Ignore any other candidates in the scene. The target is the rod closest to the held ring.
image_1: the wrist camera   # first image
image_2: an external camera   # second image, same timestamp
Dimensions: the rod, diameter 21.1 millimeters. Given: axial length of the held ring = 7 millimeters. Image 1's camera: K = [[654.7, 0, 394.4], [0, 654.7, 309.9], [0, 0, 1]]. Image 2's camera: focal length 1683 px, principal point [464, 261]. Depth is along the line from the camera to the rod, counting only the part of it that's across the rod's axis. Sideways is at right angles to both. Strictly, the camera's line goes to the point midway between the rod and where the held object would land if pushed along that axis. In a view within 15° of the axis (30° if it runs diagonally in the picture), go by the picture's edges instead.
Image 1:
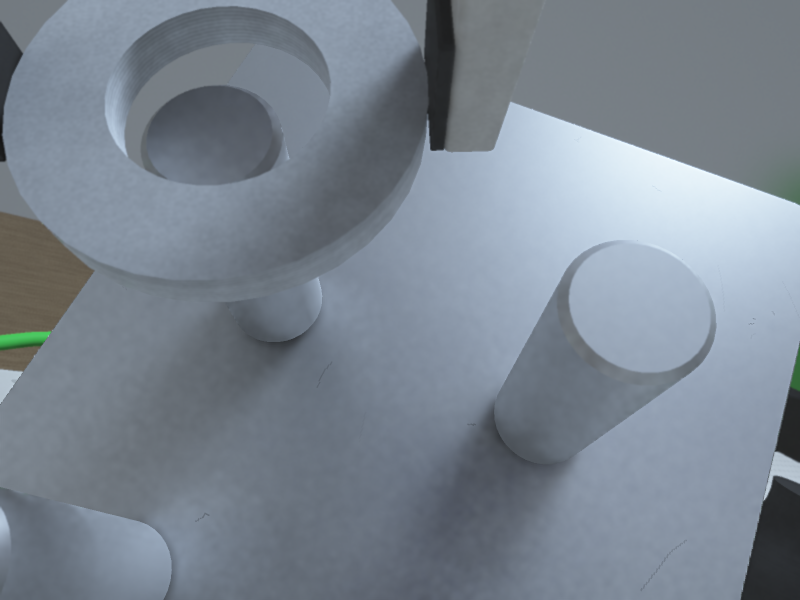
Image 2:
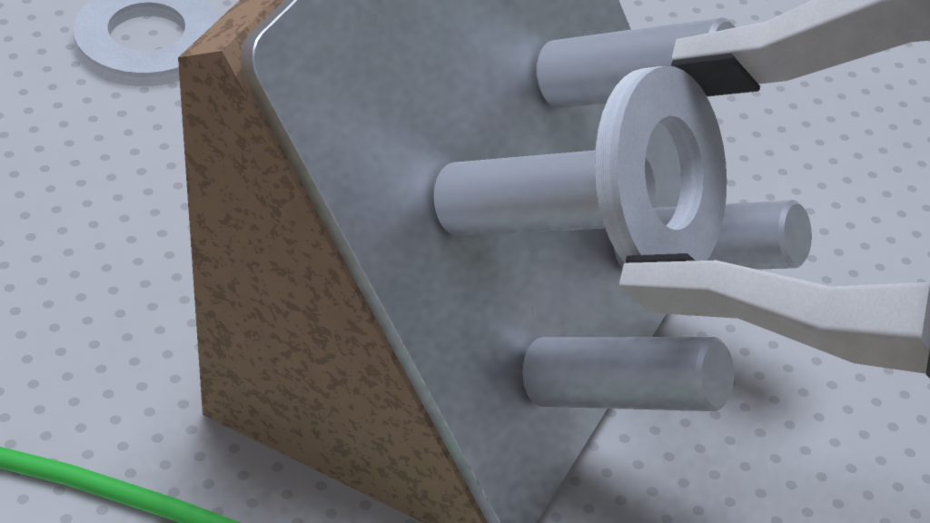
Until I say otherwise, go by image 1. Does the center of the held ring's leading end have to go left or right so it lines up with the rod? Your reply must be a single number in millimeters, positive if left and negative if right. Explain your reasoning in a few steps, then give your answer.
Leading end at [230, 123], rod at [209, 135]
Gap along the axis ≈ 3.4 mm
Pushed straight on, it lands at [235, 138]
Its miss has a component of 23.2 px right
Scale that way ≈ 6.86 px/mm
Offset = 23.2 / 6.86 = 3.4 mm
Answer: 3.4

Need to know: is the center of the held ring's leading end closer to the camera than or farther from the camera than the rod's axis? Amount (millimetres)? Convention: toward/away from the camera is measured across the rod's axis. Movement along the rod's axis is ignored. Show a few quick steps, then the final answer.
Image 1: leading end at [230, 123], rod at [209, 135]
Image 2: leading end at [652, 174], rod at [637, 186]
Let g be the gap along the axis, d the offset away from image 1's camera, and s the offset to the right in image 1
s ≈ 3.4 mm
In image 1 it looks 0.6 mm out along the axis: 0.65 g + 0.76 d - 0.02 s = 0.6
In image 2 it looks 4.2 mm out along the axis: 0.85 g - 0.52 d + 0.08 s = 4.2
Solving: g = 3.4 mm, d = -2.0 mm
Answer: 2.0 mm closer
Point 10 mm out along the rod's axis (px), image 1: [190, 87]
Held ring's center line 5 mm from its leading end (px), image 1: [221, 99]
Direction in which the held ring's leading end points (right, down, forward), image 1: [0.00, 0.38, 0.92]
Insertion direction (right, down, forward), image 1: [0.00, 0.39, 0.92]
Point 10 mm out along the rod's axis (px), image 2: [669, 184]
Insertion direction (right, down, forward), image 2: [-0.79, 0.03, 0.62]
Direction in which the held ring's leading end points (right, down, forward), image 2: [-0.79, 0.03, 0.61]
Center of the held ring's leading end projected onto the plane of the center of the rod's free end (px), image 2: [641, 175]
